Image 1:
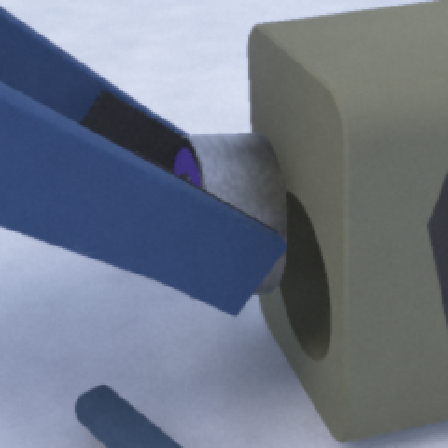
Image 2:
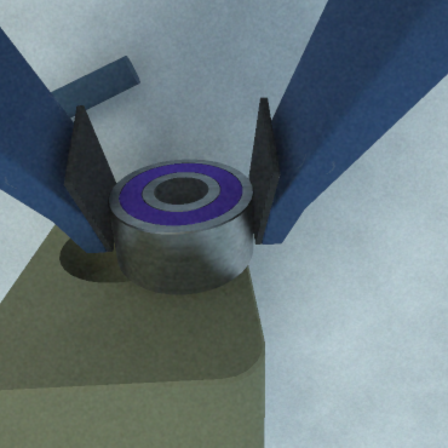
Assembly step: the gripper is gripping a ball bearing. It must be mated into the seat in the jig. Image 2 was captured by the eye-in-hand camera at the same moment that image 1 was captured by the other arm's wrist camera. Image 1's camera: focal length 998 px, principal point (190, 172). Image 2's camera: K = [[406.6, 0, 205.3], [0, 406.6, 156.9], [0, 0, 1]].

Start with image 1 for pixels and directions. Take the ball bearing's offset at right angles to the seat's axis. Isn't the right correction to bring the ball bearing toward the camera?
Yes

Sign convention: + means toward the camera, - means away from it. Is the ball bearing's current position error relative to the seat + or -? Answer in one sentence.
The error is -.

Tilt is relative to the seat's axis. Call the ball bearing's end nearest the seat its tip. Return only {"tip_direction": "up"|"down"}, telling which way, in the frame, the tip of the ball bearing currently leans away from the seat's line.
{"tip_direction": "down"}

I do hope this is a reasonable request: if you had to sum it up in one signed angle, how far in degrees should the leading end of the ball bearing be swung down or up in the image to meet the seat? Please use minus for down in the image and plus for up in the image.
+6°

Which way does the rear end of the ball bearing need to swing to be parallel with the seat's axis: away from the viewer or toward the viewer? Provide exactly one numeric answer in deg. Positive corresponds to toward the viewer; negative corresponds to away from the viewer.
-3

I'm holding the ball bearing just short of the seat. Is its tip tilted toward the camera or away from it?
Away from the camera.

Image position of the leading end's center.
(260, 212)

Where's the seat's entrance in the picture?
(300, 276)

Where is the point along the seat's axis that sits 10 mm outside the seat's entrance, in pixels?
(251, 285)

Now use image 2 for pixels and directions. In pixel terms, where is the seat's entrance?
(126, 244)

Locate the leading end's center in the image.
(185, 245)

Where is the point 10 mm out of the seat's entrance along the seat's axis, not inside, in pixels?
(122, 210)

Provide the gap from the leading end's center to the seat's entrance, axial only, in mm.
2.8 mm

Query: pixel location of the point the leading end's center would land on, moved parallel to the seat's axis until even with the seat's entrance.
(186, 255)

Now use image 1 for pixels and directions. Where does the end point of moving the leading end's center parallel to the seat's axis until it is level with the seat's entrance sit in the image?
(273, 210)

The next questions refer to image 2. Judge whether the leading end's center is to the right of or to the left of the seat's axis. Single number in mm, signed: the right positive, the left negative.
15.0

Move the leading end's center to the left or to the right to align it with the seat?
left

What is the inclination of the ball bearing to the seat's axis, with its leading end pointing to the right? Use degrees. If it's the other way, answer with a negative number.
1
